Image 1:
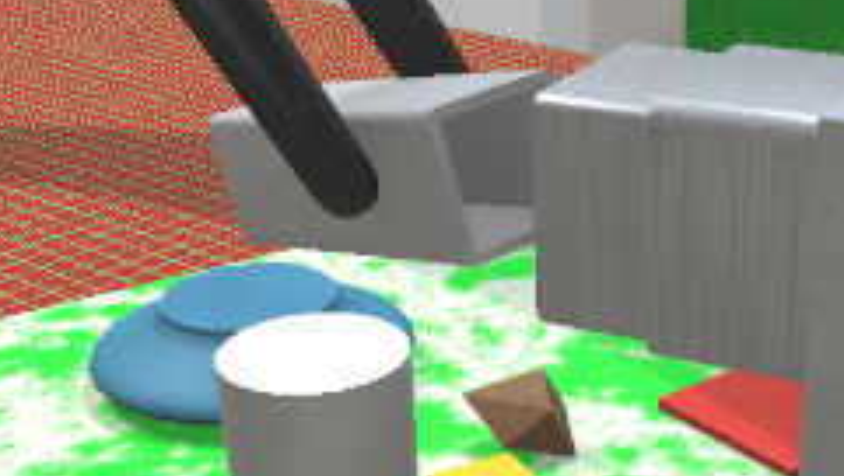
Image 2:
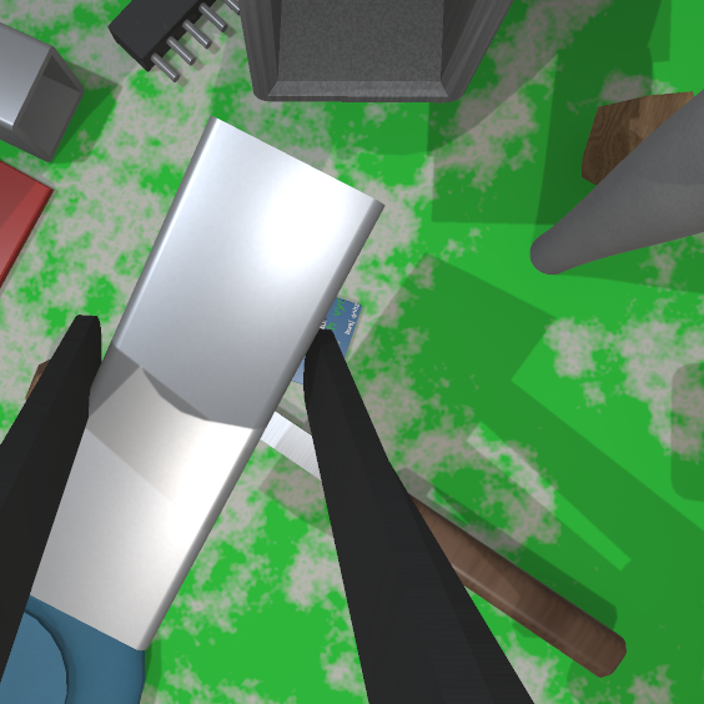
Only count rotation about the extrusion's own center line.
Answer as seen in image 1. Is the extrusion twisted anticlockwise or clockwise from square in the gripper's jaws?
clockwise

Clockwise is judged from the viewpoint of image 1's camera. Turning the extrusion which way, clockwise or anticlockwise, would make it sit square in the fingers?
anticlockwise

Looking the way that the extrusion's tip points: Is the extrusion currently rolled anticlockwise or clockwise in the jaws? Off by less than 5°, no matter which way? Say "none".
anticlockwise

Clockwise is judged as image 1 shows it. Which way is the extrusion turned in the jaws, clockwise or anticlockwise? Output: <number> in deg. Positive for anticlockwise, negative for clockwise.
-11
